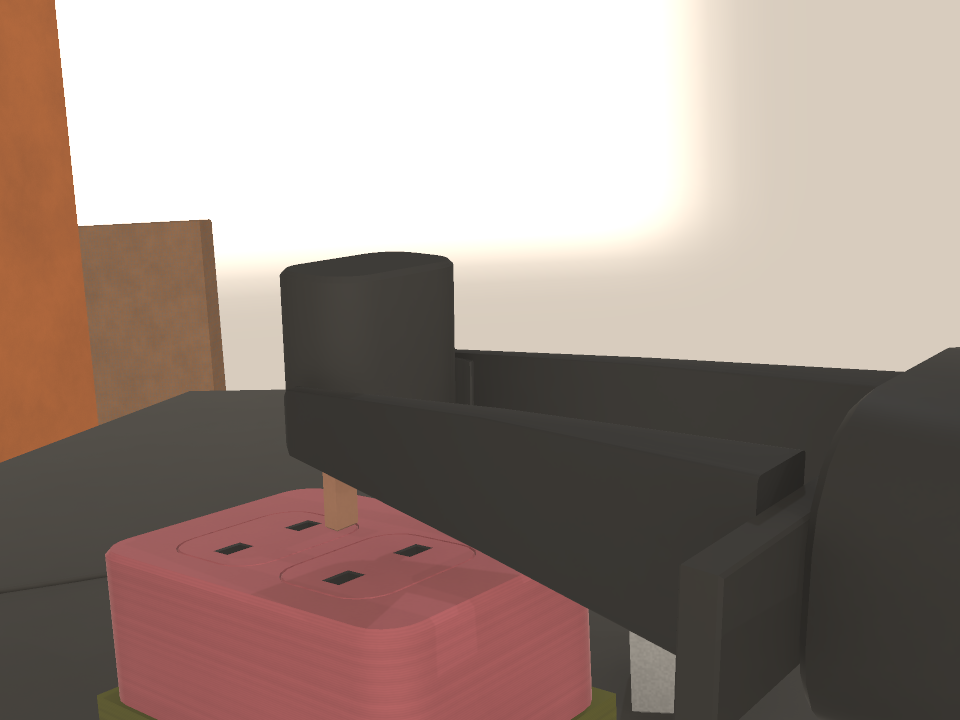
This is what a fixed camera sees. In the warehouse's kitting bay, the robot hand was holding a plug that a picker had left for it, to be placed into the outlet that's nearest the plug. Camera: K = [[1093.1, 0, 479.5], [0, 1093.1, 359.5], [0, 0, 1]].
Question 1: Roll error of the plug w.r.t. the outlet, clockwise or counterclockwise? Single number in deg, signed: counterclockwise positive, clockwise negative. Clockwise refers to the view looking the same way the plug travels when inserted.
0.0

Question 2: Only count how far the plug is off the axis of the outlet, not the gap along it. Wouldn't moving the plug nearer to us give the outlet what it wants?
Yes

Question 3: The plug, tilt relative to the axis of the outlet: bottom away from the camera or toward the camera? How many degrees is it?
away, 5.8°

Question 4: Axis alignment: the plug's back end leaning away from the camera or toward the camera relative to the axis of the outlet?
toward

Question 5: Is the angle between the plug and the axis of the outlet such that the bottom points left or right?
left

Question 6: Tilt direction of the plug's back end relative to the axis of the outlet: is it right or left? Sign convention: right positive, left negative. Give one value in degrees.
1.8

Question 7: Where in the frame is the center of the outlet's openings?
(379, 563)

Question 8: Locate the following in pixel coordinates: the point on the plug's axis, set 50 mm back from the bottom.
(369, 297)

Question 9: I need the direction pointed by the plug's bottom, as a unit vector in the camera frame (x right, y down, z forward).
[0.01, 0.97, 0.24]

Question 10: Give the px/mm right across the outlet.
4.4

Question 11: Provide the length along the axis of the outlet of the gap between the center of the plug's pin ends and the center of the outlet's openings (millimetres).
10.6 mm

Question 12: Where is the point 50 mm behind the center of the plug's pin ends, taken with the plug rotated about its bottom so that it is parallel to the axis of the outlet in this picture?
(362, 295)

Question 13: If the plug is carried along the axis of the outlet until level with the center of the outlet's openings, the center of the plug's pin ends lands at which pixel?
(380, 556)
